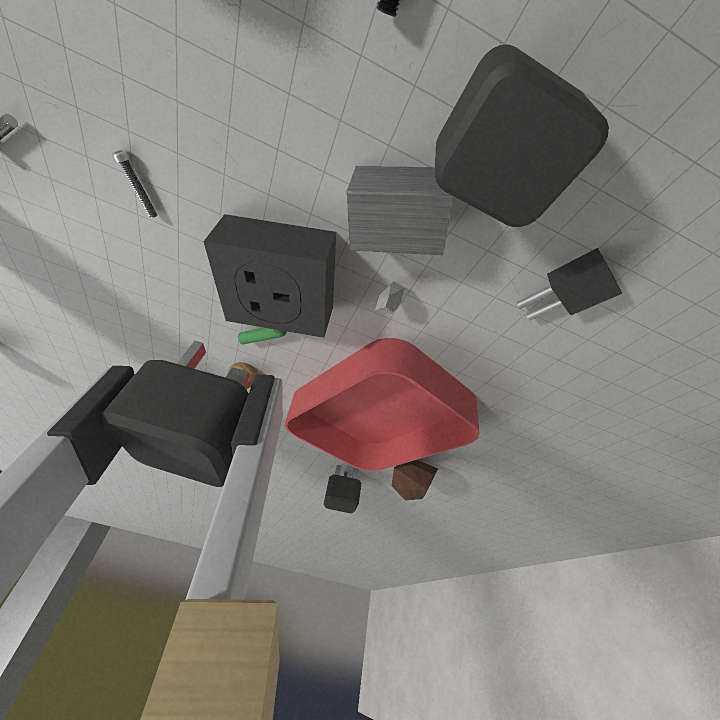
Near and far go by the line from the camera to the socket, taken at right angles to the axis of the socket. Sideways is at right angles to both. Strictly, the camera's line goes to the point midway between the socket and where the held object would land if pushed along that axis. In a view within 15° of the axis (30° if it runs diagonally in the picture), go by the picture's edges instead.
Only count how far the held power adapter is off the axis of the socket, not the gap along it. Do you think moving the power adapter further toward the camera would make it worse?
Yes

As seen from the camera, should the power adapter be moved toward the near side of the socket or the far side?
far

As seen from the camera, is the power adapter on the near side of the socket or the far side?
near

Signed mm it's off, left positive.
3.6 mm

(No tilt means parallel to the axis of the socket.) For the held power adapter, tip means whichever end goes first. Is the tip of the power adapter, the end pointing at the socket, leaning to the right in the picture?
Yes

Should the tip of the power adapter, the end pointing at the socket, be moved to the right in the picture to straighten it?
No

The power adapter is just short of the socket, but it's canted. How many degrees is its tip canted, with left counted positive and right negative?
-5.5°
